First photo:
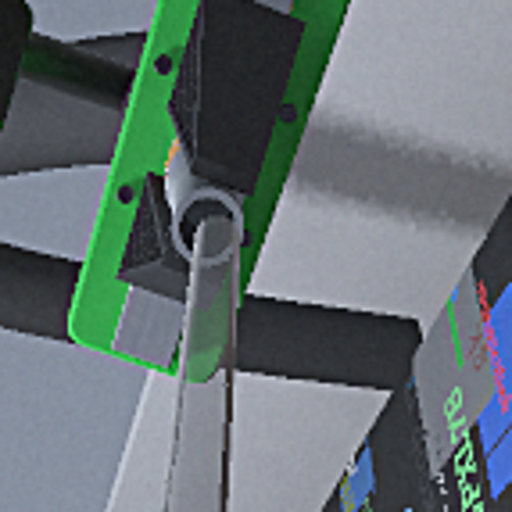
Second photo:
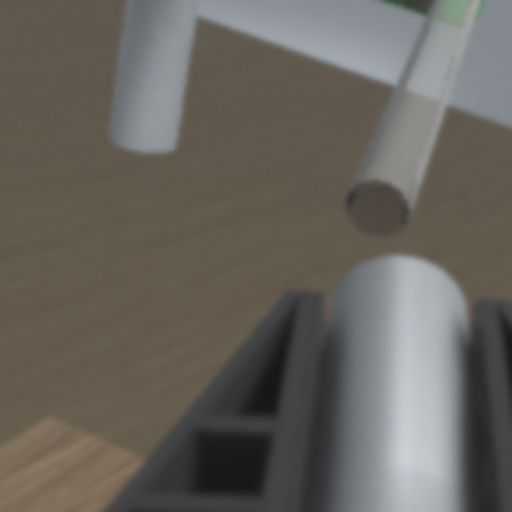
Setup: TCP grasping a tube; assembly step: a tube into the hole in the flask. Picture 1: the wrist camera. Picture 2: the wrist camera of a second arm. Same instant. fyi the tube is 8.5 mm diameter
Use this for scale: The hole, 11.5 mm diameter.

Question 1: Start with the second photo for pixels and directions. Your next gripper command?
Tilt the tube's rear end 9.1 degrees left, pivoting on its leading end. Shift the tube 2.9 mm right. Then guide it straight in.
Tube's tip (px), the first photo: x=217, y=239
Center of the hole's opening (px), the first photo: x=207, y=227
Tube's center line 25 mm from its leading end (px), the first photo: x=213, y=292
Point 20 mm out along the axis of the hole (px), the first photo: x=208, y=249
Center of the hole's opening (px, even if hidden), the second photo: x=397, y=314
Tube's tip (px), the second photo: x=377, y=209
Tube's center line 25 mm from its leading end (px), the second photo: x=409, y=127
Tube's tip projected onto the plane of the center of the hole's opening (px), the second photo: x=370, y=318
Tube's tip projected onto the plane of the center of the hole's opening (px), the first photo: x=215, y=214

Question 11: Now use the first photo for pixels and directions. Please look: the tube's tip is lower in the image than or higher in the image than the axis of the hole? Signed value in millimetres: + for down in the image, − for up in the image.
-2.5
